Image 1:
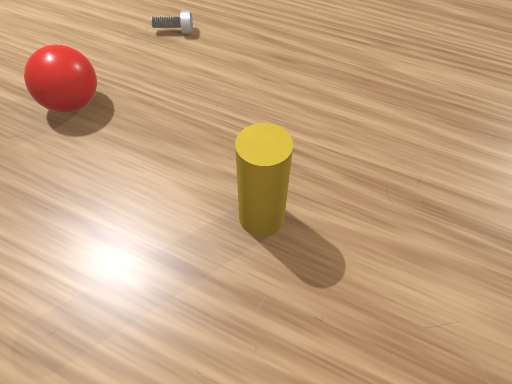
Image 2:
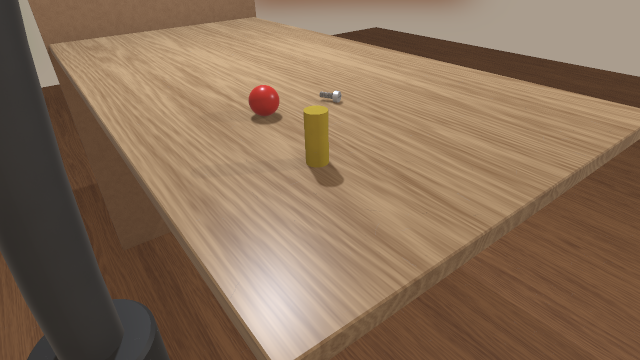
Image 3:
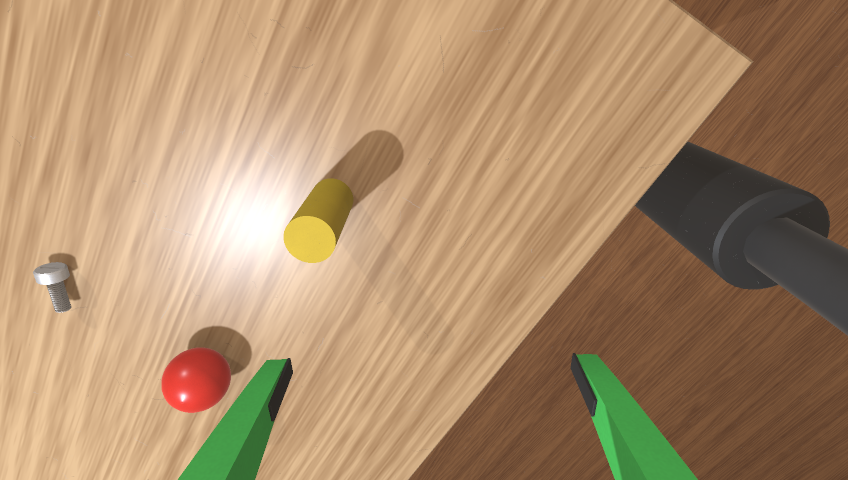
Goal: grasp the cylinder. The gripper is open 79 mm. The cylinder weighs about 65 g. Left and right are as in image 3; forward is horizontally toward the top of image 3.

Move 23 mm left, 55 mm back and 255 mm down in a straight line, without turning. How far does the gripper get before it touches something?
About 171 mm
